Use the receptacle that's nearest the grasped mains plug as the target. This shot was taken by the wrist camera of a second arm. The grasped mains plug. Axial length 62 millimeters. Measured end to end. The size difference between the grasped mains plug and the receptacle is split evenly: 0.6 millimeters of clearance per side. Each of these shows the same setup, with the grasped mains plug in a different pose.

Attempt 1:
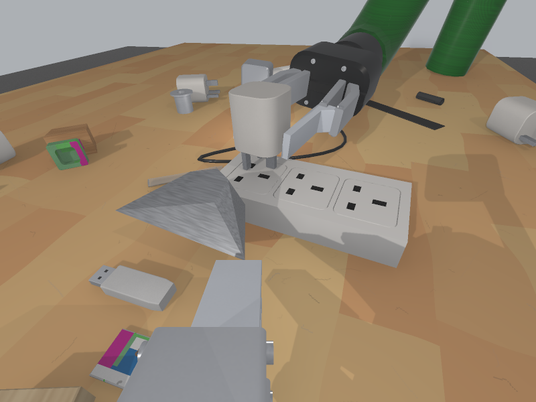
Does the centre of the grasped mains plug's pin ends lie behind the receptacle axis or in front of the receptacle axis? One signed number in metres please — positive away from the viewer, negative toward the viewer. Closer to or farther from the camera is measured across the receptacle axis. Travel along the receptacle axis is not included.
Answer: 0.0119

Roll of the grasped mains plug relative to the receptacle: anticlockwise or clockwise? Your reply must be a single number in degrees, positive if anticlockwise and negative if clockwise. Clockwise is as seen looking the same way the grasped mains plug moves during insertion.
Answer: -6

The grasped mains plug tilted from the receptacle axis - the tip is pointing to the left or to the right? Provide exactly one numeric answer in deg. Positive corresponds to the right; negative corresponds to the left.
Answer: 0

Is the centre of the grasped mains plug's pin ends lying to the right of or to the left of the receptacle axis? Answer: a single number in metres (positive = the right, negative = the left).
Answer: 0.0072
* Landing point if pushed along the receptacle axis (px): (263, 166)
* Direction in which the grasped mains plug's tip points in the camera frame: [0.03, 0.78, 0.62]
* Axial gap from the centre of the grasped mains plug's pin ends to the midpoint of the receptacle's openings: 0.0011 m

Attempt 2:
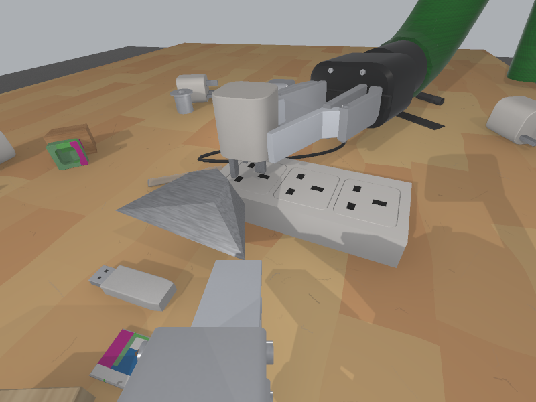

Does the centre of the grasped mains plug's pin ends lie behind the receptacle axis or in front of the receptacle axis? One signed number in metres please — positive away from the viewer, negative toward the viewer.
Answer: -0.0019

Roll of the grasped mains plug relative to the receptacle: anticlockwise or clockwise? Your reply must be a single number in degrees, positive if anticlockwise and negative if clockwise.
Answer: 6

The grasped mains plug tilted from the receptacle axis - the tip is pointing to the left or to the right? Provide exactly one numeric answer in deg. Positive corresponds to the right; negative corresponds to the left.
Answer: 0

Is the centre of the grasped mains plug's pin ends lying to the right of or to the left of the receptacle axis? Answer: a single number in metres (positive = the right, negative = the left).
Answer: -0.0027
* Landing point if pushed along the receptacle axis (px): (252, 175)
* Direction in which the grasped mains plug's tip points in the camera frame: [0.03, 0.78, 0.62]
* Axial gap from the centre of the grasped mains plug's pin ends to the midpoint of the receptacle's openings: 0.0052 m

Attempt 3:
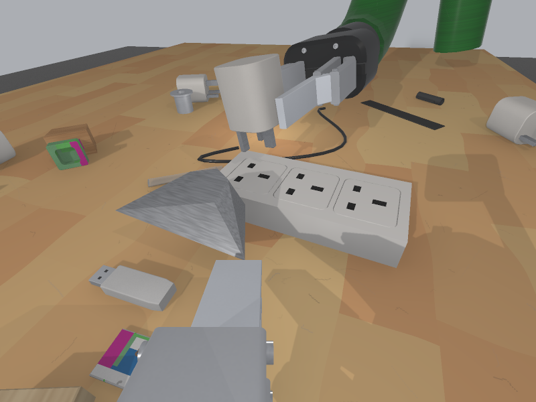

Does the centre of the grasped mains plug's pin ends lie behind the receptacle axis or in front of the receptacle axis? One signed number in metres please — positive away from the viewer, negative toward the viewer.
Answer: 0.0106

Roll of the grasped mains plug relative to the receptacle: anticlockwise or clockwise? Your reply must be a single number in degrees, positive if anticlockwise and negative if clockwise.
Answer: -11

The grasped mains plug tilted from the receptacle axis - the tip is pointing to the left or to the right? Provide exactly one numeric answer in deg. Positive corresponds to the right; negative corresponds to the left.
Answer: 8

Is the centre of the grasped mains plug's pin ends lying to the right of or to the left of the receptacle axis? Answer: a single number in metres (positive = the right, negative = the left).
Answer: 0.0075
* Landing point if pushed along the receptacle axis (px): (264, 167)
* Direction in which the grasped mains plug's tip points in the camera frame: [0.18, 0.81, 0.55]
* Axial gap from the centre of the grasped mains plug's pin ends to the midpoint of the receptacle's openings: 0.0196 m

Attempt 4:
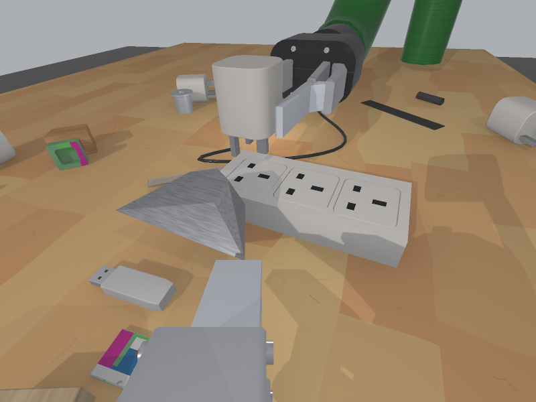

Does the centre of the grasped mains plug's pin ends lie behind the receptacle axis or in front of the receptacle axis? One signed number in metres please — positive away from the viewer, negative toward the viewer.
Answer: 0.0000

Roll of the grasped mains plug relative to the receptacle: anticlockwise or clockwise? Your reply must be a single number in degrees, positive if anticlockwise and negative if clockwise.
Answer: 0

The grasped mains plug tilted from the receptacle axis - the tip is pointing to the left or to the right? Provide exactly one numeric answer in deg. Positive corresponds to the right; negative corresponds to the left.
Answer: 0

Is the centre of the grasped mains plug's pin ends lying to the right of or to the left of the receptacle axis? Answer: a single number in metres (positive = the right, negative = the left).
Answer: 0.0000
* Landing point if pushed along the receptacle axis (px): (255, 174)
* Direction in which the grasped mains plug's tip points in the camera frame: [0.03, 0.78, 0.62]
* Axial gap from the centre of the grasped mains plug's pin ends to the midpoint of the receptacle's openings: 0.0212 m

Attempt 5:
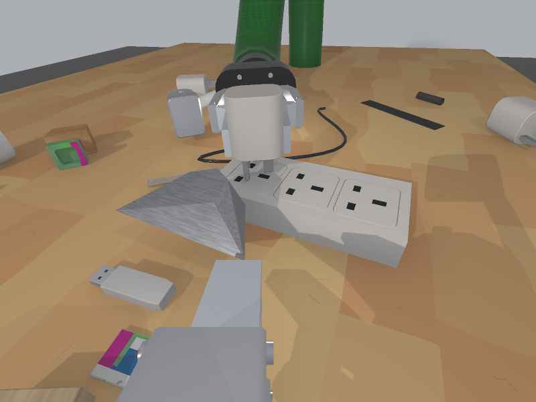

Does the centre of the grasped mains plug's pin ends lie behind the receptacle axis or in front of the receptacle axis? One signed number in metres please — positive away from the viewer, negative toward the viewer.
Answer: -0.0018

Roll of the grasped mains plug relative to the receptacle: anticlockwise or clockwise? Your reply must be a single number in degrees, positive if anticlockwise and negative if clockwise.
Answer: 27

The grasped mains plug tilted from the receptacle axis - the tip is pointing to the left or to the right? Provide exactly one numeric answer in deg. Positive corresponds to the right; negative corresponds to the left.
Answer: 1

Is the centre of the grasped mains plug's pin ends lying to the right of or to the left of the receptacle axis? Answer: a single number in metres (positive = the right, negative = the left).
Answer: 0.0032
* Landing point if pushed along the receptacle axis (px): (259, 175)
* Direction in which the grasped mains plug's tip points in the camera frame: [0.05, 0.82, 0.57]
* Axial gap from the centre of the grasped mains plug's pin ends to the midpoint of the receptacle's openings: 0.0033 m
